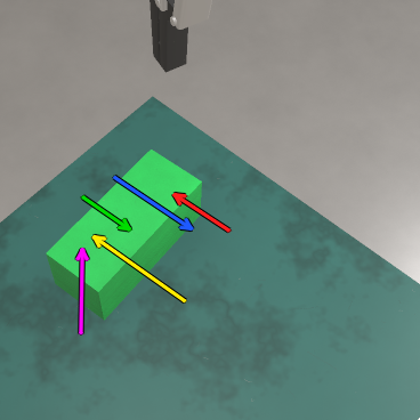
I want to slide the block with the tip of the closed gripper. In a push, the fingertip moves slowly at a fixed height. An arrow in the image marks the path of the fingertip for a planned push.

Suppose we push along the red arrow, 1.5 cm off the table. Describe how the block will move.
It slides, and turns counterclockwise by about 25° (seen from above).
